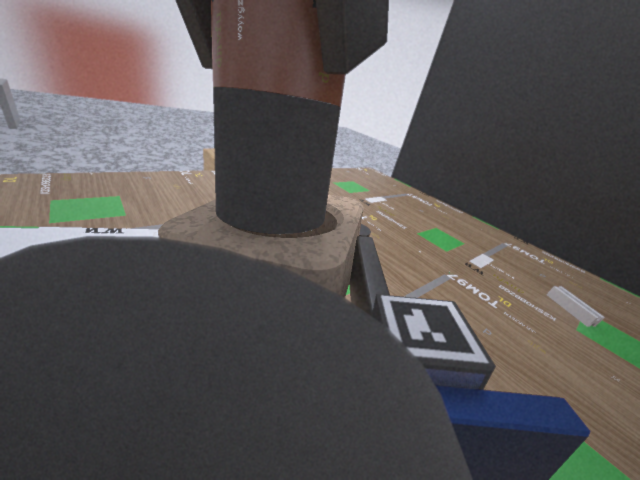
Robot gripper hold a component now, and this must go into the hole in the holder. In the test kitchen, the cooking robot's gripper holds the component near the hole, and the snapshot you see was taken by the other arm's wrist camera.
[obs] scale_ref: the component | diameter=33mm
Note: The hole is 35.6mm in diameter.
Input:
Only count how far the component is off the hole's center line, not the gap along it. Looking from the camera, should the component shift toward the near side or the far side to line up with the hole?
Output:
Far side
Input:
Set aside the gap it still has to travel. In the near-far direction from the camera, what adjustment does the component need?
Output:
Move it farther from the camera.
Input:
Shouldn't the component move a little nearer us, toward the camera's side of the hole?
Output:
No
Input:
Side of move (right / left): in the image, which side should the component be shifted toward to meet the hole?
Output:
Right
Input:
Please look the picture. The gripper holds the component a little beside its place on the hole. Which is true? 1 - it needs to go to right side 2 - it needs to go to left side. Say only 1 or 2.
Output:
1
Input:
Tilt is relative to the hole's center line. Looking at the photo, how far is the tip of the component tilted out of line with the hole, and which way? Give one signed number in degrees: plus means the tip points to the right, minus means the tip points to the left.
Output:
-3.1°
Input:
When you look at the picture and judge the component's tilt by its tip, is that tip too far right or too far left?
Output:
The tip is too far left.
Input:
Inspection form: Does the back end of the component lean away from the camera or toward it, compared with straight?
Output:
The back end leans 1.7° away from the camera.
